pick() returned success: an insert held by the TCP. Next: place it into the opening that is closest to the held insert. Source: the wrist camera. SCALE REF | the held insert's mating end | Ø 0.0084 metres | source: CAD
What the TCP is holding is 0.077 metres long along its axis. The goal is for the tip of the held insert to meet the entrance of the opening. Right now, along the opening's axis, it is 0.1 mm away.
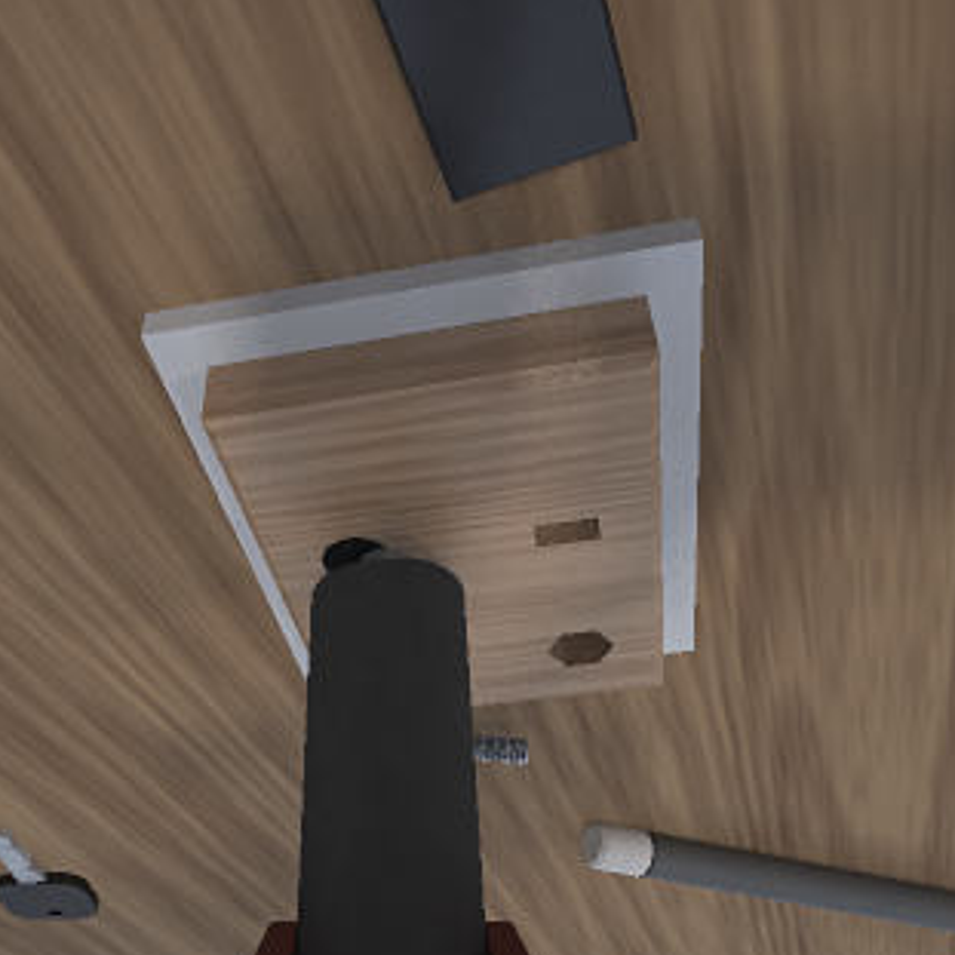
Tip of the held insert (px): x=387, y=566
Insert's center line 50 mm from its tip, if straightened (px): x=391, y=927
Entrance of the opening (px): x=357, y=560
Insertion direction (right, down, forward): [0.00, -0.78, 0.62]
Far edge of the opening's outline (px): x=357, y=580
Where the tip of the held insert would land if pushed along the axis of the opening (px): x=387, y=565
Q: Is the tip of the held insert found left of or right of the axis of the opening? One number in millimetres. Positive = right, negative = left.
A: +4.2
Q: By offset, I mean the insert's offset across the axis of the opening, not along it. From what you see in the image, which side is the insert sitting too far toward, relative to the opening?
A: The right
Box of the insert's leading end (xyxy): [358, 548, 416, 583]
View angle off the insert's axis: 52°
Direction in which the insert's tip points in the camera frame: [0.00, -0.78, 0.62]
